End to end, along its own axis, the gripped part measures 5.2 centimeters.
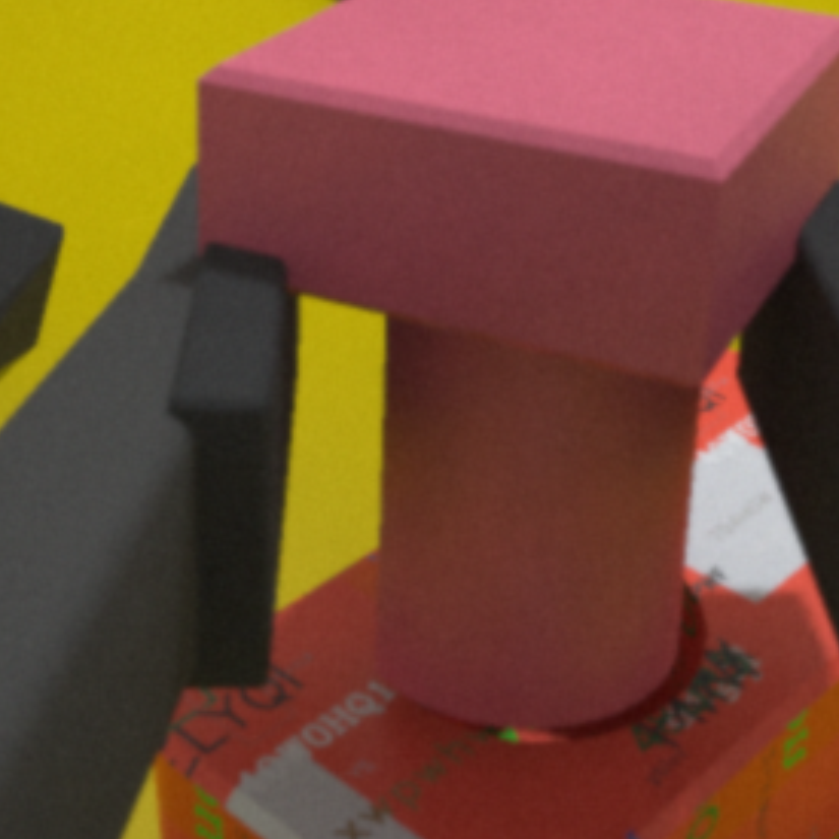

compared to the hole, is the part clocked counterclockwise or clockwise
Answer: counterclockwise

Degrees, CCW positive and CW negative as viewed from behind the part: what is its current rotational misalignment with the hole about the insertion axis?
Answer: 19°

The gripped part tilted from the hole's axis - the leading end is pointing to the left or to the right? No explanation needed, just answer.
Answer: left

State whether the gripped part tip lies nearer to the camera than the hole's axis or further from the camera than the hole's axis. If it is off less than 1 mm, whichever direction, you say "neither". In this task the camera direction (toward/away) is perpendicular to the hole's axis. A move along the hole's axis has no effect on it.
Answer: nearer

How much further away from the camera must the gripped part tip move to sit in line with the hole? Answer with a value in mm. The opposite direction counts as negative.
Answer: 2

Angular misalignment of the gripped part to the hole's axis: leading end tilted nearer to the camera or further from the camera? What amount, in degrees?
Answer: nearer, 5°

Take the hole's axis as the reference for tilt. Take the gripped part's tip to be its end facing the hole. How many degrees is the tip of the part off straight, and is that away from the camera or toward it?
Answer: 5°, toward the camera
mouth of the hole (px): (538, 621)
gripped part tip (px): (516, 623)
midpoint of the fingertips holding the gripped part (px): (523, 266)
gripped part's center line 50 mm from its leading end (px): (550, 62)
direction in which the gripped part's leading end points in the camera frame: [-0.04, 0.94, 0.35]
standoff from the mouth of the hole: 1 mm
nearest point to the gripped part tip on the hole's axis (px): (539, 608)
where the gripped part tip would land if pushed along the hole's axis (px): (516, 636)
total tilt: 5°
